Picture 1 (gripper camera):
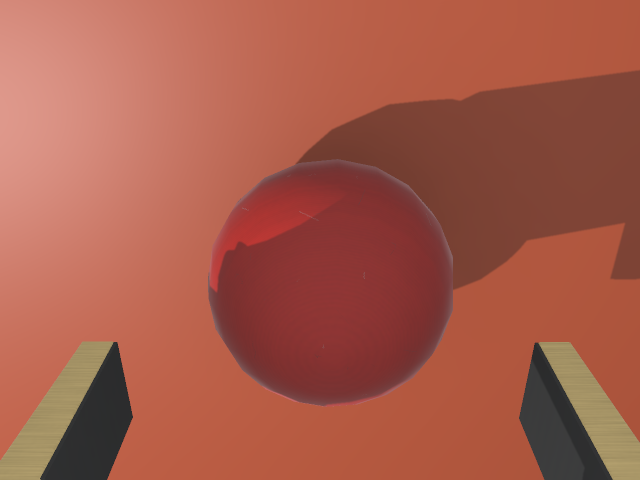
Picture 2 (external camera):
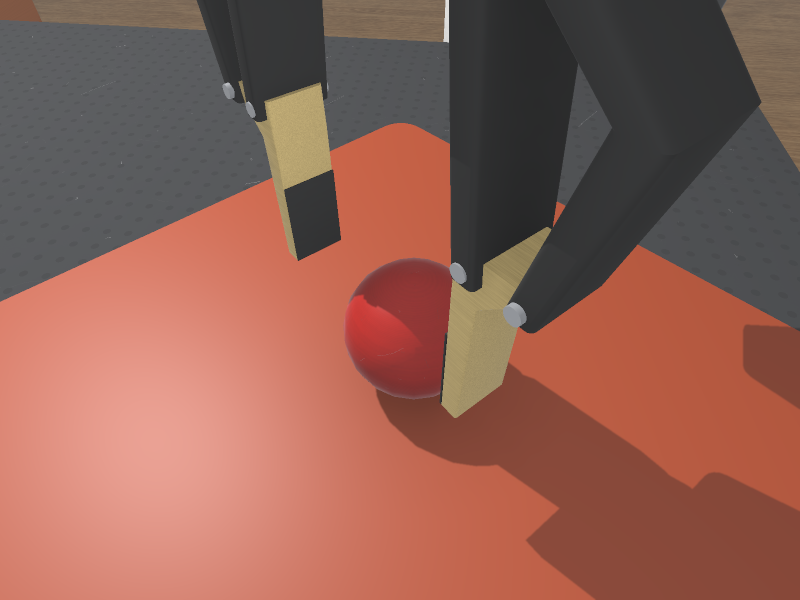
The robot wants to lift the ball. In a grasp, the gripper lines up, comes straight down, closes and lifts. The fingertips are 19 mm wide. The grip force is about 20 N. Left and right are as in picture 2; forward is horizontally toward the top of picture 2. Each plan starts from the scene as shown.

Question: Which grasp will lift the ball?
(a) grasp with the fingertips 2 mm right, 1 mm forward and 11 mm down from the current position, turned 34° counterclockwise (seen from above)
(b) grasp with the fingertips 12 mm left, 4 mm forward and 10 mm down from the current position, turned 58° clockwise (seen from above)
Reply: (a)
